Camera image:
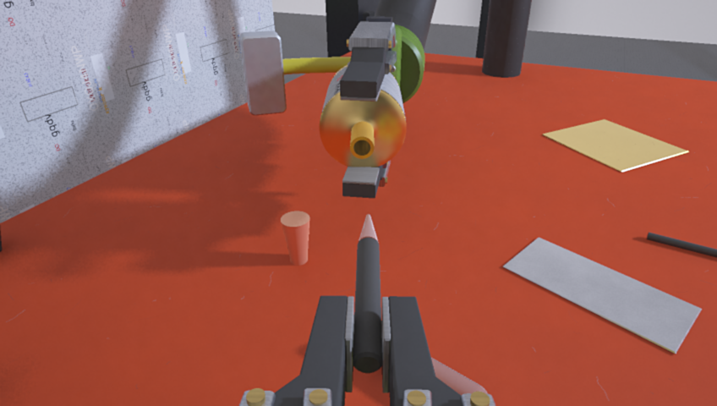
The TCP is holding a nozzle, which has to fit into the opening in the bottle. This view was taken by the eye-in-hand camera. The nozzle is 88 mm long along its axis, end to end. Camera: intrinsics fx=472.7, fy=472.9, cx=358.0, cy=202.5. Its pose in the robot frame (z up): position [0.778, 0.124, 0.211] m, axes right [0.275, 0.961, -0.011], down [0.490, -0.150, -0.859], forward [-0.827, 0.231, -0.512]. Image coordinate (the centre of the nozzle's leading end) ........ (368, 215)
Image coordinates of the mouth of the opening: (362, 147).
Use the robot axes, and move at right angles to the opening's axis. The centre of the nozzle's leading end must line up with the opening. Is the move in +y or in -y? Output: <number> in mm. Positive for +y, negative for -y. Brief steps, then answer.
Move right ≈ -4.0 mm, along [0.30, 0.96, -0.02]
Move away from the camera ≈ -6.5 mm, along [0.01, -0.03, -1.00]
y: -4.0 × 0.96 + -6.5 × -0.03 = -3.6 mm
Final answer: -3.6

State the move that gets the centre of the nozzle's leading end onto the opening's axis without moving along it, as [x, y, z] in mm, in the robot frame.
[-1.2, -3.7, 6.6]

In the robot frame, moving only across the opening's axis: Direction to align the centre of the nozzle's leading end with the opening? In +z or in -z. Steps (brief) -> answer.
Move right ≈ -4.0 mm, along [0.30, 0.96, -0.02]
Move away from the camera ≈ -6.5 mm, along [0.01, -0.03, -1.00]
z: -4.0 × -0.02 + -6.5 × -1.0 = 6.6 mm
Final answer: +z

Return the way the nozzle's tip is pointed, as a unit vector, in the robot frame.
[-0.96, 0.29, -0.02]

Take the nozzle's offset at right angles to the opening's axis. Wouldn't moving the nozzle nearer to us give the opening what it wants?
Yes

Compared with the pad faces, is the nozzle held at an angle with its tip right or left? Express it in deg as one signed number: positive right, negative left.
0

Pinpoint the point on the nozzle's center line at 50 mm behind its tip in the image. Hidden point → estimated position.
(368, 285)

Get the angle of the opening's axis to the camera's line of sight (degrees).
23°

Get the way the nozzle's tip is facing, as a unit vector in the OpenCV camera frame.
[0.02, -0.50, 0.87]

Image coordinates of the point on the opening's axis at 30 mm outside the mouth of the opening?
(361, 170)

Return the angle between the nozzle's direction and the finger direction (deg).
7°

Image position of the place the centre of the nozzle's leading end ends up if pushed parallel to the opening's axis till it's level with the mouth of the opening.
(368, 158)
